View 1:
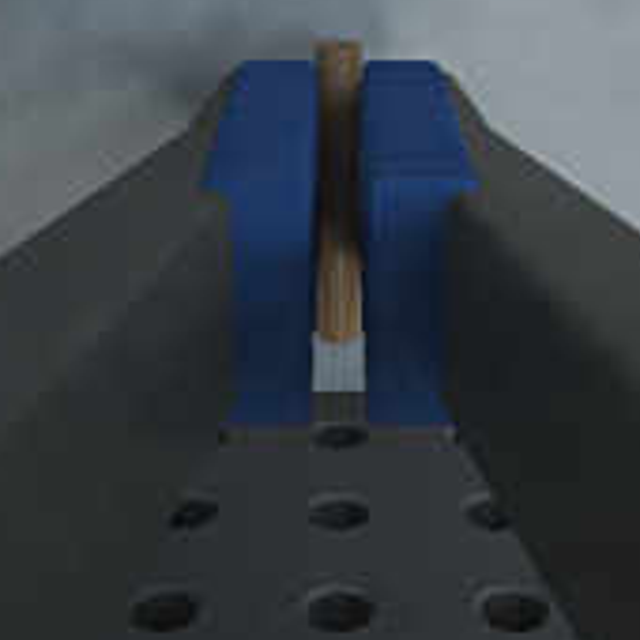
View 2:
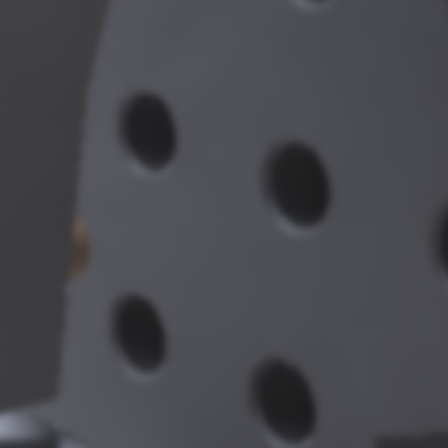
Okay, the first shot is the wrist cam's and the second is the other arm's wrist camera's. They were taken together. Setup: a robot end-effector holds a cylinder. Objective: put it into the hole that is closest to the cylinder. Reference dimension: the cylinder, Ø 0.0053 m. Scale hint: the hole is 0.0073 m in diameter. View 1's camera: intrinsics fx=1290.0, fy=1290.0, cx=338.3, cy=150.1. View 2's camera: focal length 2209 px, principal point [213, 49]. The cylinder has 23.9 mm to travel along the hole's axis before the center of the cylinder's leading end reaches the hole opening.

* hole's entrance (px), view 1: [338, 510]
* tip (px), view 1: [338, 335]
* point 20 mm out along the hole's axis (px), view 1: [338, 366]
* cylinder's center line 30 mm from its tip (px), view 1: [338, 95]
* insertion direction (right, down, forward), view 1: [0.00, 0.96, 0.29]
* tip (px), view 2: [68, 244]
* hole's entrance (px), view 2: [295, 186]
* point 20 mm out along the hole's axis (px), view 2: [108, 227]
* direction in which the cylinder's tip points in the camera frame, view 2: [0.75, -0.11, 0.66]
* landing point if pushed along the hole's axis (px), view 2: [294, 194]
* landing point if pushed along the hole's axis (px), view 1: [338, 507]

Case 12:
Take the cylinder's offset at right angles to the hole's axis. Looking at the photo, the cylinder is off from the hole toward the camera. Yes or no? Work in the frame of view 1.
No

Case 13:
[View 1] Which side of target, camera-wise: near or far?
Far.
